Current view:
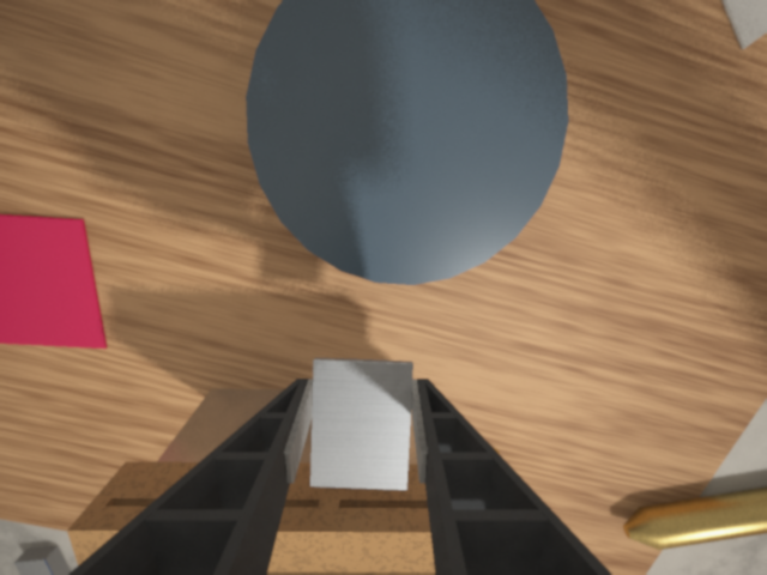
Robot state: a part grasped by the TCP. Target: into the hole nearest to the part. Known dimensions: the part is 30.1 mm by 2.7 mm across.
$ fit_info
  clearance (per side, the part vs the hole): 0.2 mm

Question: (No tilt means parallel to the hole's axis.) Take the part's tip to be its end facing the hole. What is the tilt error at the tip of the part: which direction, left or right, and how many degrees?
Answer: Left, 2°
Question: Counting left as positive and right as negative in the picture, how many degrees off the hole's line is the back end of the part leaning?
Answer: -2°
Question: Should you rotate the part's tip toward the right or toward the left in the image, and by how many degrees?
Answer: Toward the right, 2°
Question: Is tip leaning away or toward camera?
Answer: toward
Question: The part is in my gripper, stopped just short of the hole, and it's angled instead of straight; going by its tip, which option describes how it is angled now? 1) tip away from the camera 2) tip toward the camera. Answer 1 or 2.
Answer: 2
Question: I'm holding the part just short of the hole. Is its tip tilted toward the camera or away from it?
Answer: Toward the camera.
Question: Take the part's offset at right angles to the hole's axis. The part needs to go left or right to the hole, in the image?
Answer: Right
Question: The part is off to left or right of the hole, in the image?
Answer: Left
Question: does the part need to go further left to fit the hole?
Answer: no
